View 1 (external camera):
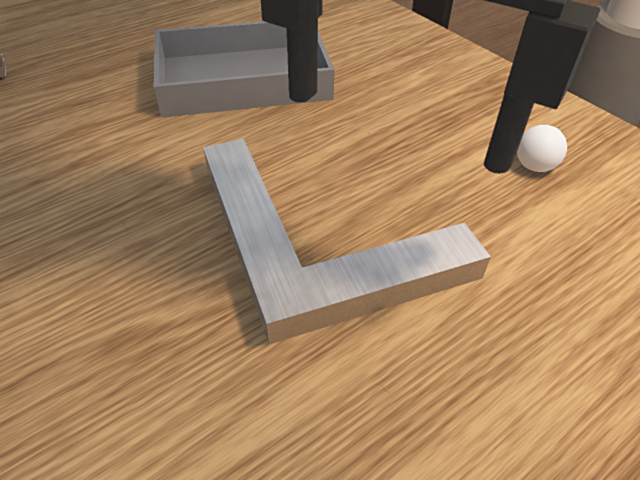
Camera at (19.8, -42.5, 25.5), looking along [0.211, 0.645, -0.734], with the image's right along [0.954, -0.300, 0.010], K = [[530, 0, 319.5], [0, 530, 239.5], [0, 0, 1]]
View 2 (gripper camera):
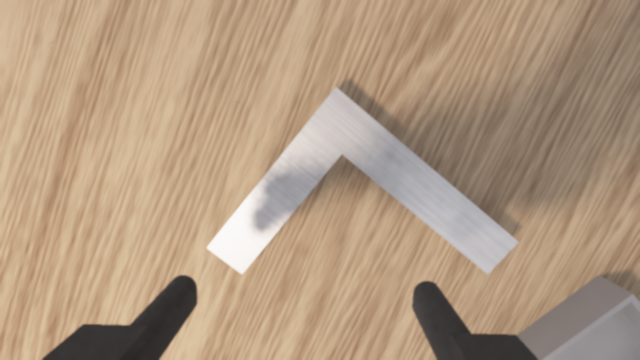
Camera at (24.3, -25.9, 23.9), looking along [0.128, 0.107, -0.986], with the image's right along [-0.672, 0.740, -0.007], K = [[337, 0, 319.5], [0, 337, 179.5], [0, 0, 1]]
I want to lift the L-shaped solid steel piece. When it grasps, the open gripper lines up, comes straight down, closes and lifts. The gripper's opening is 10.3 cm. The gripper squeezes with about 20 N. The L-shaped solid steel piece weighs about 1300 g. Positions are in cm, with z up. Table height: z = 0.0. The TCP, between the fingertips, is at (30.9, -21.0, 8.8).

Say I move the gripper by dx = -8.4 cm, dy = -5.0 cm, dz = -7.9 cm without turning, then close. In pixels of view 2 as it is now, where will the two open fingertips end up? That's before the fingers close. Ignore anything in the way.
(262, 100) and (417, 103)

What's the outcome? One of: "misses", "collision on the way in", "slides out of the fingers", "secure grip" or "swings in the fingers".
slides out of the fingers
